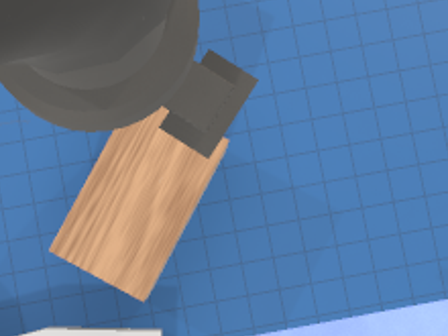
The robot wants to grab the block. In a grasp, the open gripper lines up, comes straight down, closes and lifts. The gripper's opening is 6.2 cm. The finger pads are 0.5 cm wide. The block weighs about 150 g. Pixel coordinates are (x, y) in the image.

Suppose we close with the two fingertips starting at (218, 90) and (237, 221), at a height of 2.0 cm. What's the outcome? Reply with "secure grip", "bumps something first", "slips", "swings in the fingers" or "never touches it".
slips
